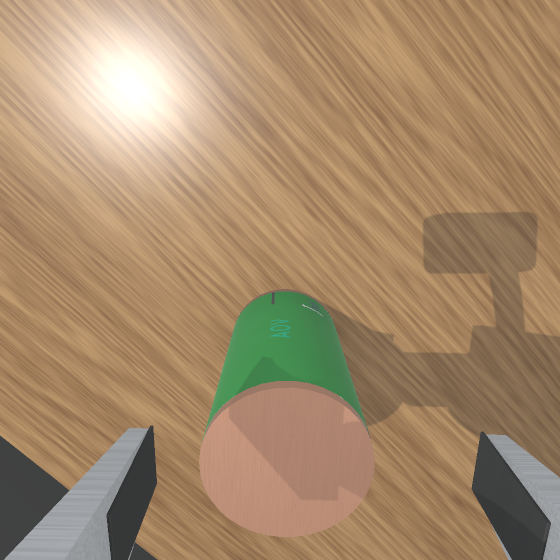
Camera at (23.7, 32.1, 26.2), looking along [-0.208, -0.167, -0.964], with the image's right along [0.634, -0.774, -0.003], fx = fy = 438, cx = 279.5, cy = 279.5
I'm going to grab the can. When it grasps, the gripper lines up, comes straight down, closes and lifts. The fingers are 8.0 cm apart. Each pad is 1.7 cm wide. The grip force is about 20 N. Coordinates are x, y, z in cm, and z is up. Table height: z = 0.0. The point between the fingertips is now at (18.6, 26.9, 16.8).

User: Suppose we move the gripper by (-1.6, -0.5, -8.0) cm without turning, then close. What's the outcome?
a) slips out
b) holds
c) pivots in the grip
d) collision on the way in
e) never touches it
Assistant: b

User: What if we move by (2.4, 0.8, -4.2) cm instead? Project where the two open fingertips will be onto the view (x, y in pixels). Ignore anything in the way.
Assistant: (212, 307) and (456, 311)

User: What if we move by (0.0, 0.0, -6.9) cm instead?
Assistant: (203, 342) and (402, 346)

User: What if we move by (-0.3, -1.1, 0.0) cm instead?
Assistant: (182, 485) and (495, 491)

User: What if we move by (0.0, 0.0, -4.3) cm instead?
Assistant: (190, 373) and (422, 377)

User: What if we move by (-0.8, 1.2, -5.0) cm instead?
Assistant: (152, 360) and (375, 365)

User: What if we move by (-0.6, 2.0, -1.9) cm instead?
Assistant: (104, 388) and (382, 393)

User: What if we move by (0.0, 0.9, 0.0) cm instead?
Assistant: (125, 435) and (450, 440)
